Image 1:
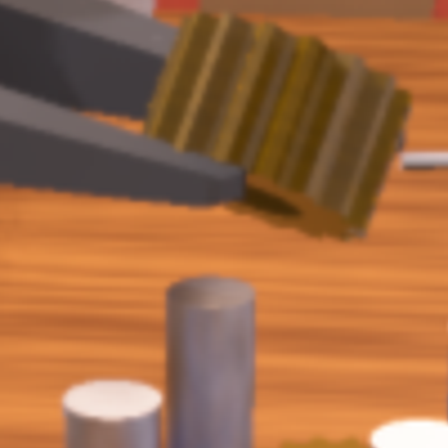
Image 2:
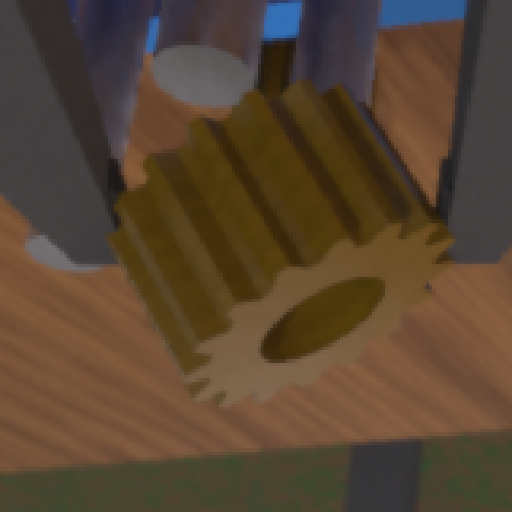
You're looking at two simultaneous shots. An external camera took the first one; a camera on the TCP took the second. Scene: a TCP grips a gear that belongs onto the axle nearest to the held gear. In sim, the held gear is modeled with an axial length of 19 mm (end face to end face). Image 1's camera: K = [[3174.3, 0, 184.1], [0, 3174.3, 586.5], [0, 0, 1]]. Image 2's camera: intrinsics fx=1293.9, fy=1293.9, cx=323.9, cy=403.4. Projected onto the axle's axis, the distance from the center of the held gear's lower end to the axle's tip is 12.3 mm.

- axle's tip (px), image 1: [211, 292]
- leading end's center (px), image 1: [249, 196]
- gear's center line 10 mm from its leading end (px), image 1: [274, 126]
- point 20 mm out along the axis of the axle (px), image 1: [212, 149]
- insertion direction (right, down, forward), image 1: [-0.01, 0.90, 0.44]
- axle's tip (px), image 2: [203, 77]
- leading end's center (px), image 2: [241, 183]
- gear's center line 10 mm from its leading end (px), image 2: [282, 252]
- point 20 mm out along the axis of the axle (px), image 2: [176, 231]
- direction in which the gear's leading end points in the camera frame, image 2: [-0.48, -0.82, 0.31]
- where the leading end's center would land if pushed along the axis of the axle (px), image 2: [255, 91]
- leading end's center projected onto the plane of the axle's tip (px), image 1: [247, 282]
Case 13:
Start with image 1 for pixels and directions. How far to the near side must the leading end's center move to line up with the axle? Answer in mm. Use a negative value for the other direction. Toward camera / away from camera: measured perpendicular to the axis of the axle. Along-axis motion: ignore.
+3.8
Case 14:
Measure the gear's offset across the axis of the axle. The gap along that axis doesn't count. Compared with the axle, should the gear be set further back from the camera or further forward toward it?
Further forward
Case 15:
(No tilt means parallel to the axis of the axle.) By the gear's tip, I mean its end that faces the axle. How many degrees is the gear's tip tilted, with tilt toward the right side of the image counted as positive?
-19.1°
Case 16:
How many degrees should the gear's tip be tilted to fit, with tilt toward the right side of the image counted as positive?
19.1°
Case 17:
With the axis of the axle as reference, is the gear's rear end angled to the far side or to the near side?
far side
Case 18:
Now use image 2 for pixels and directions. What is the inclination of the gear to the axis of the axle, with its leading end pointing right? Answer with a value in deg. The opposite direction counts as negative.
-34.4
